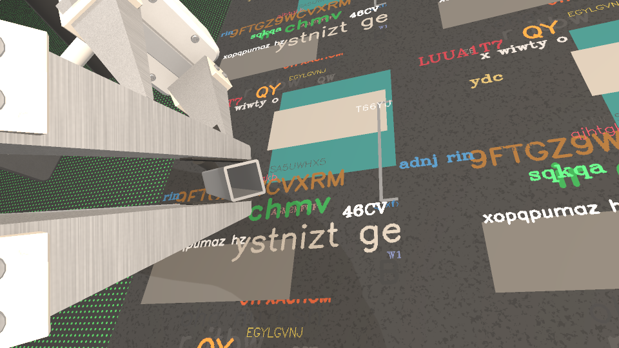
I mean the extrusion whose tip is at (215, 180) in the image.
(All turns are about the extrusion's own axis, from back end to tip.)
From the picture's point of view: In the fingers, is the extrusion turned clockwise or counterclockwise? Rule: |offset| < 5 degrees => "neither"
Counterclockwise
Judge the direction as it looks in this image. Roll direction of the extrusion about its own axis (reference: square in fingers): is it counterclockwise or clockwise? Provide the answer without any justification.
Counterclockwise
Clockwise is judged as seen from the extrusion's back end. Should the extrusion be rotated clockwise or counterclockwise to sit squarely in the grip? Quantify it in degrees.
13.0 degrees clockwise
